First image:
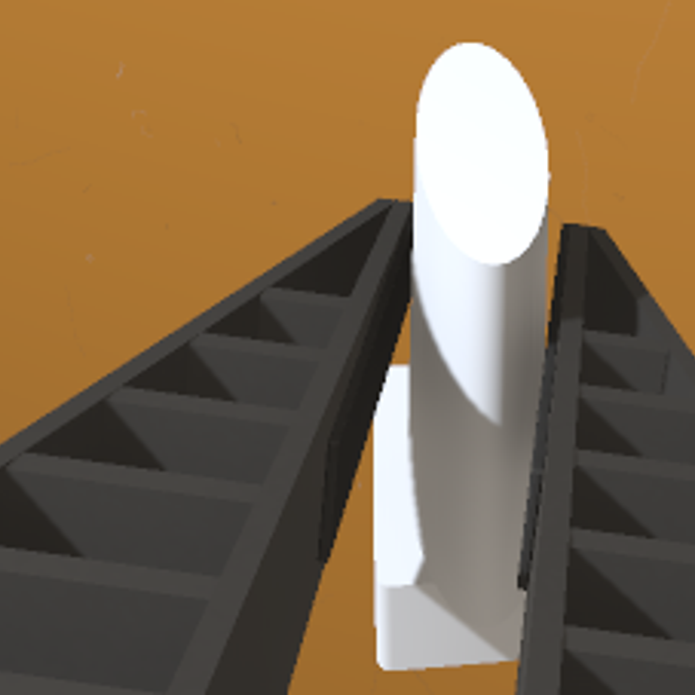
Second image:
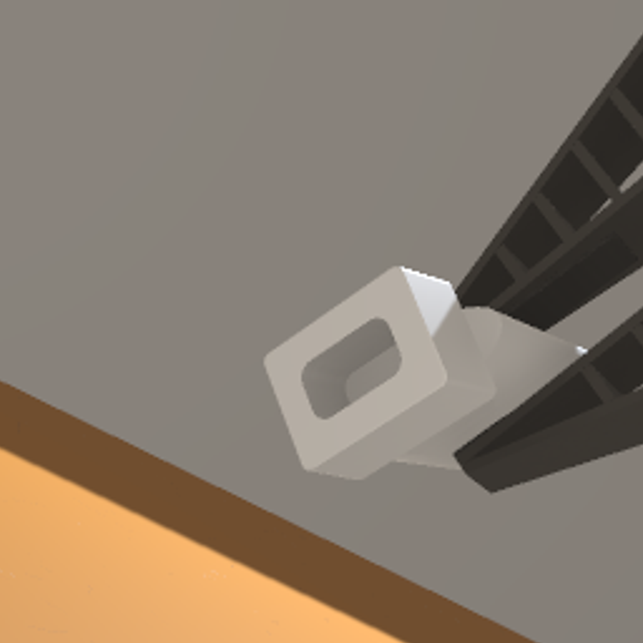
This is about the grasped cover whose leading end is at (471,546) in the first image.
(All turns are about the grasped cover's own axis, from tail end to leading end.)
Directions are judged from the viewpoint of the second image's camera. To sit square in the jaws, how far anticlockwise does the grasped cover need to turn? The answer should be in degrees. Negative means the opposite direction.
12

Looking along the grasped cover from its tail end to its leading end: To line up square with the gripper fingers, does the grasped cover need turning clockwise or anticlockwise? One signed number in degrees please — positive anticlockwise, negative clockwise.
-12
